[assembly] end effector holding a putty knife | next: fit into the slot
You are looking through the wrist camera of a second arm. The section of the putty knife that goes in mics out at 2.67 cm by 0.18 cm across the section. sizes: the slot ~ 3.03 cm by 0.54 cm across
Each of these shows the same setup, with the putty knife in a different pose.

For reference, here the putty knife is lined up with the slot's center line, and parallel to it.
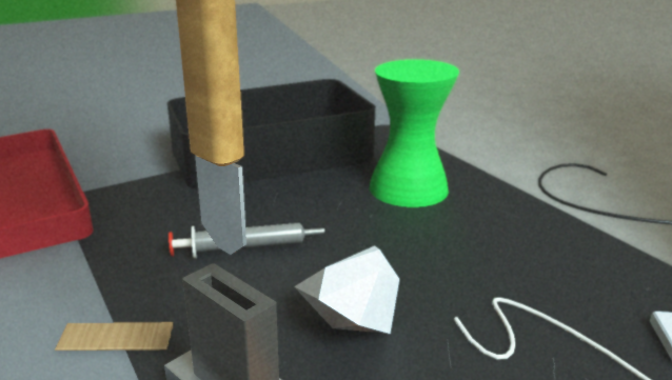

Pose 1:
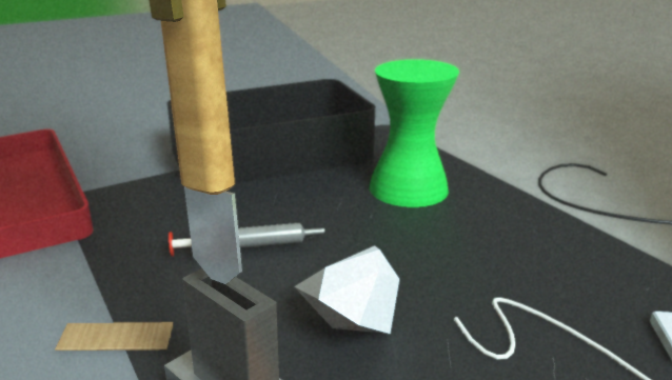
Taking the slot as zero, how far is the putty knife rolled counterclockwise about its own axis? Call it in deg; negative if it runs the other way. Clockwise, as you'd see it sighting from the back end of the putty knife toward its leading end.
7
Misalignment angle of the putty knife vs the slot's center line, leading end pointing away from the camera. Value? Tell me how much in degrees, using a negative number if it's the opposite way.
-6
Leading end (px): [218, 281]
